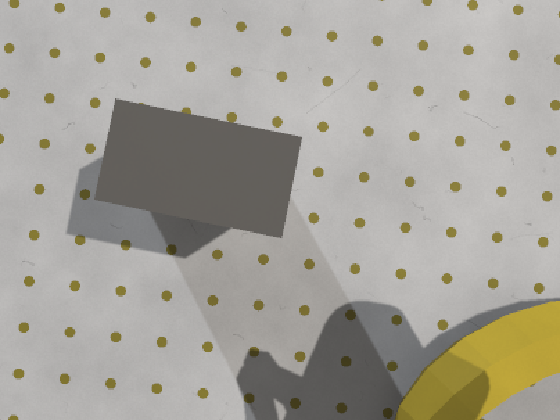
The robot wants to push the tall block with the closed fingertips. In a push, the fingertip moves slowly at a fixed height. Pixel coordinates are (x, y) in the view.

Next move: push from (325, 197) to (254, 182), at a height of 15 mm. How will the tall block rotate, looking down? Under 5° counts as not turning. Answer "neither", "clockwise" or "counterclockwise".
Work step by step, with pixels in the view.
In the view, it goes mostly left.
The center of mass is at (201, 170).
The push's line passes through the center of mass.
Pushing left, through the center of mass, slides it with almost no turn.
Answer: neither
